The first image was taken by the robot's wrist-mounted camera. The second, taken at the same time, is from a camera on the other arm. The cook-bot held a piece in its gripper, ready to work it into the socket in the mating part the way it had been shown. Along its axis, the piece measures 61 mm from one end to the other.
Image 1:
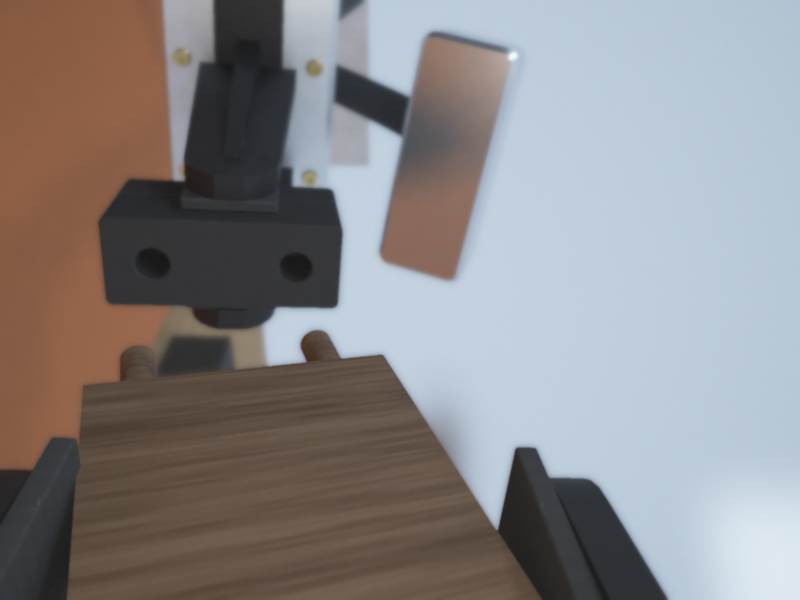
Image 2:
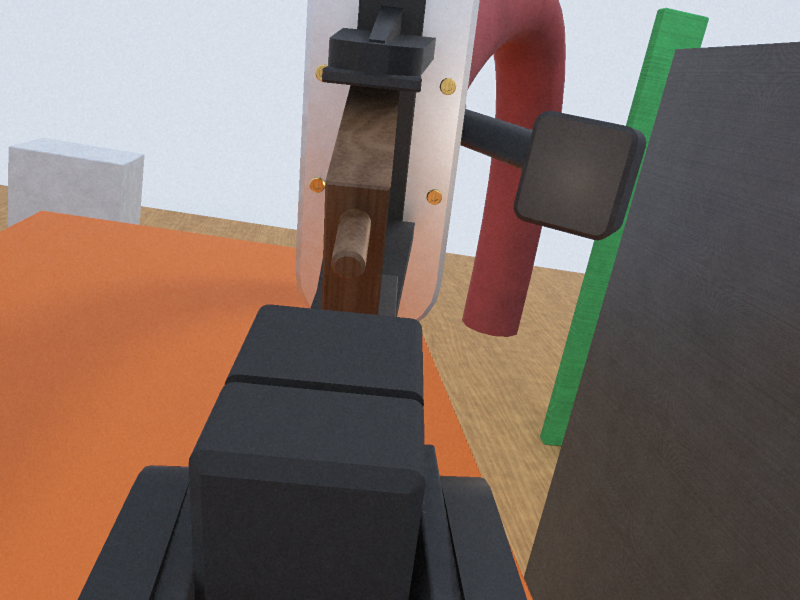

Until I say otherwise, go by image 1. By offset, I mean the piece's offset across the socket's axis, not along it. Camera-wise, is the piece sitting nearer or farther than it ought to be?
farther
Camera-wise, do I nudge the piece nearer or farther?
nearer
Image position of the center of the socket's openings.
(225, 266)
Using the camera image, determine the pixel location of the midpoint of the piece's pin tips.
(230, 349)
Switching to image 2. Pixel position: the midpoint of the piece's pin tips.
(343, 336)
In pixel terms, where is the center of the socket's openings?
(329, 472)
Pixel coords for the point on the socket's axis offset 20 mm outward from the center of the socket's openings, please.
(345, 379)
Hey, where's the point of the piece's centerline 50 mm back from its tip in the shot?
(367, 182)
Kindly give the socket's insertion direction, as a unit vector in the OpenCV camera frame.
[-0.02, 0.43, -0.90]
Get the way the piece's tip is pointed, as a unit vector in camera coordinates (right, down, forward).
[-0.04, 0.60, -0.80]
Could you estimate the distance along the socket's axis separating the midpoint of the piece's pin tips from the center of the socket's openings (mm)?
28 mm
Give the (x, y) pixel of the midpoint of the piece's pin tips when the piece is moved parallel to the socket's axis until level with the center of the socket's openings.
(320, 452)
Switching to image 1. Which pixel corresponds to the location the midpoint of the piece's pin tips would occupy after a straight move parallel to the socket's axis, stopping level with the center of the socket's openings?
(240, 272)
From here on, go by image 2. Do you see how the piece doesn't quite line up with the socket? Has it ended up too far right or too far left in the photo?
It's ended up too far left.
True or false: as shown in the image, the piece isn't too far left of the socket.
False
